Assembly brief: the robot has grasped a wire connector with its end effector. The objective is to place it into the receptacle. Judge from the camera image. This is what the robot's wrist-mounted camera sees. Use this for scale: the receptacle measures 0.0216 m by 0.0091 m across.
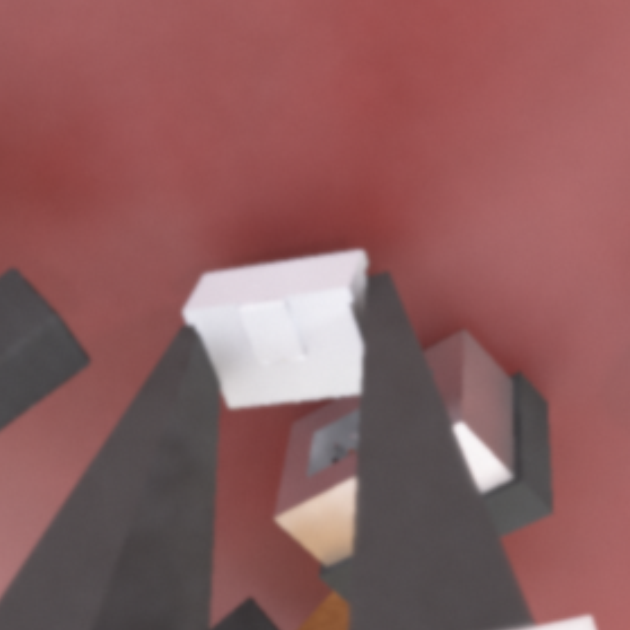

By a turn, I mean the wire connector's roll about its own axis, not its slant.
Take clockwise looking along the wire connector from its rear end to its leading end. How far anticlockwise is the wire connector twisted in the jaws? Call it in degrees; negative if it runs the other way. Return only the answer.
-13
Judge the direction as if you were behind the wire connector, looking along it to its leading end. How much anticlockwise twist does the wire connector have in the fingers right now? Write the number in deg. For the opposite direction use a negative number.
-13
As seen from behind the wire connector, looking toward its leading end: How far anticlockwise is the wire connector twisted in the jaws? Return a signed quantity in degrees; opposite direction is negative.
-13
